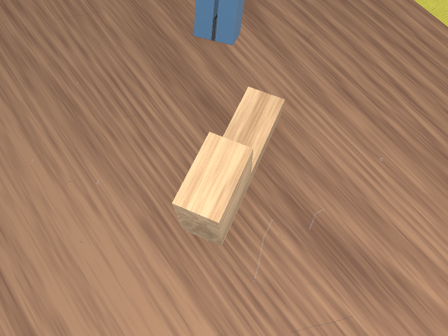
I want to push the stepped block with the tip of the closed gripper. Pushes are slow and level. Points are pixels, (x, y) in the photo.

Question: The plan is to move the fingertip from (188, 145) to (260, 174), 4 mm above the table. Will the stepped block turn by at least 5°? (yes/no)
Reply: yes
